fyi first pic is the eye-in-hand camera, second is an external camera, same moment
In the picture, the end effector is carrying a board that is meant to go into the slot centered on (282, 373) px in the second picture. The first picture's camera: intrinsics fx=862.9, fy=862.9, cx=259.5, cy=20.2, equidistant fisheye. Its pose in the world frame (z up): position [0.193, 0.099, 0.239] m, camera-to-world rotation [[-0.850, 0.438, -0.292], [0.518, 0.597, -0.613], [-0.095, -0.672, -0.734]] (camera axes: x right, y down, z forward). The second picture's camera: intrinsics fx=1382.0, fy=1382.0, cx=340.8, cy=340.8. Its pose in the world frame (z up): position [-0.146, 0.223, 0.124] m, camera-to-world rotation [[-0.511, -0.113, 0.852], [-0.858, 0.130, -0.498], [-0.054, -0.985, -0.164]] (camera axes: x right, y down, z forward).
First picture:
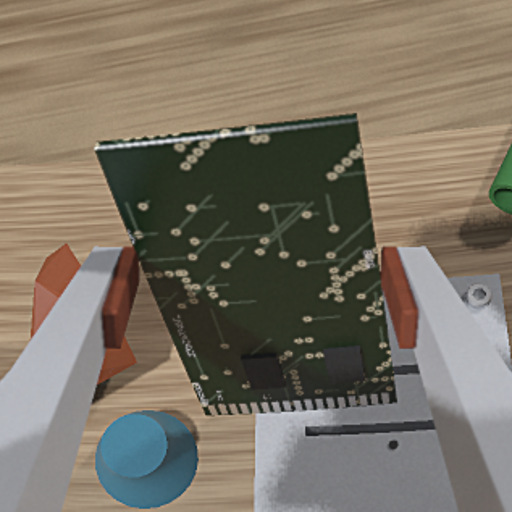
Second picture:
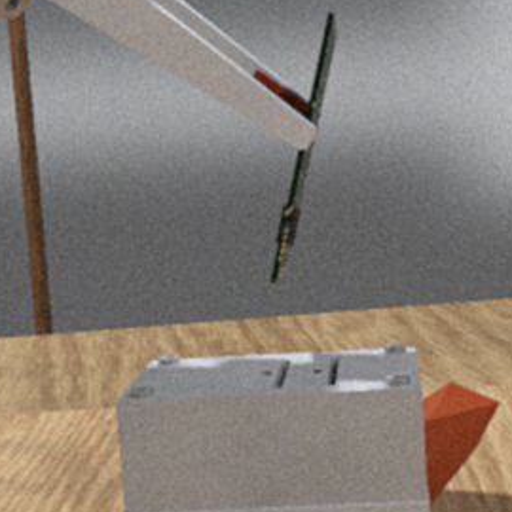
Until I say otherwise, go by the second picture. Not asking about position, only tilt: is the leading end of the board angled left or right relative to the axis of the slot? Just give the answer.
left
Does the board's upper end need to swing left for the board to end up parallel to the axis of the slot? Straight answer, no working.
yes
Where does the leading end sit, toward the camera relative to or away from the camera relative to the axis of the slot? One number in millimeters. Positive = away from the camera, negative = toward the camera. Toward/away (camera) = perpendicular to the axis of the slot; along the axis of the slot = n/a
18.1
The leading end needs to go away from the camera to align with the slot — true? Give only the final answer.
no
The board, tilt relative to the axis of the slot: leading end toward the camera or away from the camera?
toward
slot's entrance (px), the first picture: [392, 427]
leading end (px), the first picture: [300, 408]
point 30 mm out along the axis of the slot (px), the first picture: [399, 383]
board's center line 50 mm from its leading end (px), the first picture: [248, 226]
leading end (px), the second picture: [277, 281]
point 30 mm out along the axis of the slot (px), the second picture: [275, 255]
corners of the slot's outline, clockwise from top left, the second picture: [282, 360], [290, 360], [281, 387], [273, 387]
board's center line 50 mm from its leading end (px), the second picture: [318, 93]
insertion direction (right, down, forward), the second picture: [0.05, 0.99, 0.16]
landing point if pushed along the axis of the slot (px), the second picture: [282, 360]
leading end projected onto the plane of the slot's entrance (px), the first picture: [305, 436]
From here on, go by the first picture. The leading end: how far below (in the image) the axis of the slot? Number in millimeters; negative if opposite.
0.9
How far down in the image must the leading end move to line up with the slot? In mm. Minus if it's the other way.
-0.9
